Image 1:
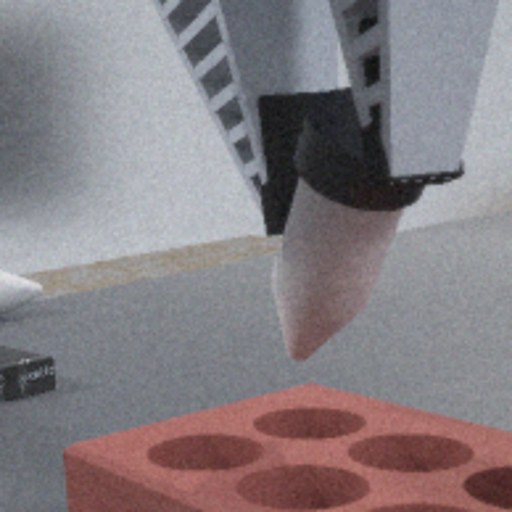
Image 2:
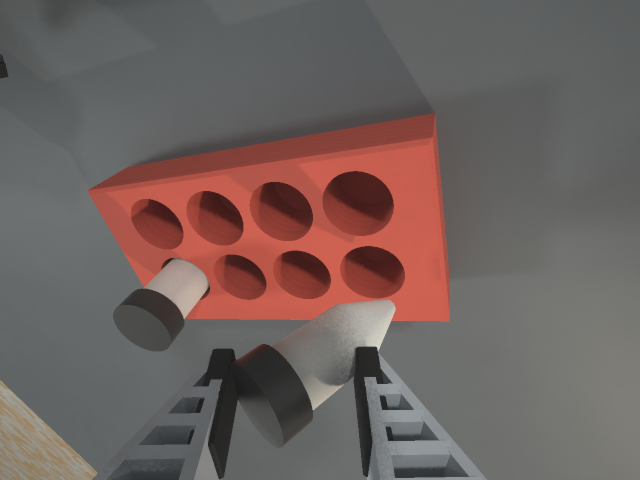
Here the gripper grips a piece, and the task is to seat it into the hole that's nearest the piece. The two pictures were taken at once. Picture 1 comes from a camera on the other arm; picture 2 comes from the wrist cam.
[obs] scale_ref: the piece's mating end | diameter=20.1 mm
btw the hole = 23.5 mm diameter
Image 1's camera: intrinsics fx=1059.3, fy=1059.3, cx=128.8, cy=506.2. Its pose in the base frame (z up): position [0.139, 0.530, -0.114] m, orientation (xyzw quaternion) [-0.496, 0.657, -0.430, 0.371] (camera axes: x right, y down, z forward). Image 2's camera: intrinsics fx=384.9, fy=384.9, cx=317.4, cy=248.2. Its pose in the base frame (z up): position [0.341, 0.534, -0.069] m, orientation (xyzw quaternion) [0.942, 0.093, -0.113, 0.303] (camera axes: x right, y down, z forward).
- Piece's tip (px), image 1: [297, 352]
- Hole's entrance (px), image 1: [308, 422]
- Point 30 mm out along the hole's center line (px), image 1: [308, 279]
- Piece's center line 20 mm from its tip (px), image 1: [322, 278]
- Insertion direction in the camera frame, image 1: [0.06, 0.93, 0.36]
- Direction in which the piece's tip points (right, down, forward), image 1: [-0.13, 0.62, 0.77]
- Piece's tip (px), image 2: [389, 305]
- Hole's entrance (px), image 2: [371, 273]
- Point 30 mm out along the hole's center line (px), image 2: [356, 333]
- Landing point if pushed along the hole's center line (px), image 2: [394, 281]
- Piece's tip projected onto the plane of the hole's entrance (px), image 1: [298, 412]
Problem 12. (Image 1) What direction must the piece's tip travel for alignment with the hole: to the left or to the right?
Right
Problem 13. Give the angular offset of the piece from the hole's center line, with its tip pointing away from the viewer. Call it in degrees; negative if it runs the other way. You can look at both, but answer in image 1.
+29
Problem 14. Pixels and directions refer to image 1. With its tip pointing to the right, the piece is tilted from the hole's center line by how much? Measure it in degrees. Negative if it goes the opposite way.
-15
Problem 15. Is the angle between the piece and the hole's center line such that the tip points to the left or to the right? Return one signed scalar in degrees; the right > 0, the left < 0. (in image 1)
-15
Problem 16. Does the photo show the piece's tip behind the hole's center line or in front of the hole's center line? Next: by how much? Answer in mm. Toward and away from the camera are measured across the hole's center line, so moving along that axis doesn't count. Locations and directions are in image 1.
Behind, 8.0 mm
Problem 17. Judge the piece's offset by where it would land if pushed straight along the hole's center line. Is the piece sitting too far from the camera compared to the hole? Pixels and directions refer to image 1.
Yes
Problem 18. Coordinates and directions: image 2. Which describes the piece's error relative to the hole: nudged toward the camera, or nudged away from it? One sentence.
It's nudged away from the camera.
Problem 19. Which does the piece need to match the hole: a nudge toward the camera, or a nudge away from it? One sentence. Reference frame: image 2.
It needs a nudge toward the camera.
